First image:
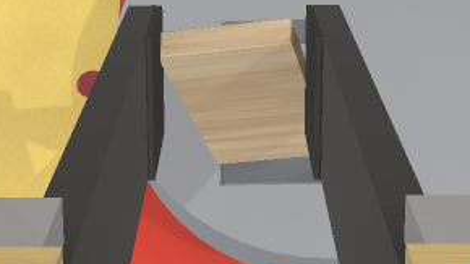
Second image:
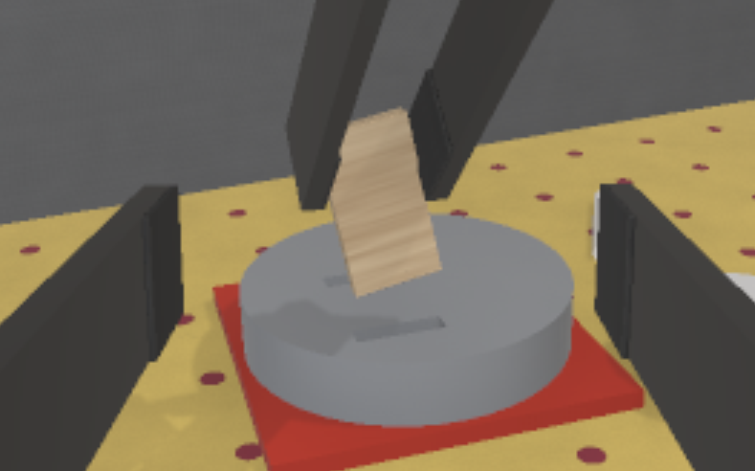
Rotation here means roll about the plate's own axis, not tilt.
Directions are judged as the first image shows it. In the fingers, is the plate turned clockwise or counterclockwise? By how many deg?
1° clockwise
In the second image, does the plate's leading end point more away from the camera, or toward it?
Away
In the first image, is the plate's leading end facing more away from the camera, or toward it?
Away
